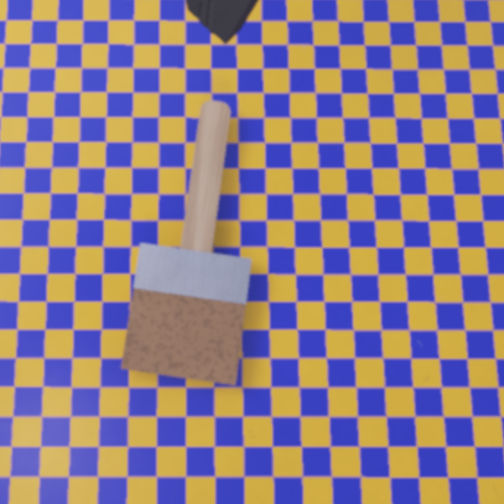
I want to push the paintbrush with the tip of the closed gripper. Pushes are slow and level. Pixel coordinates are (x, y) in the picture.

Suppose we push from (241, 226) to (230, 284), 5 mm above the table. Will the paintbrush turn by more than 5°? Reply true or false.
true
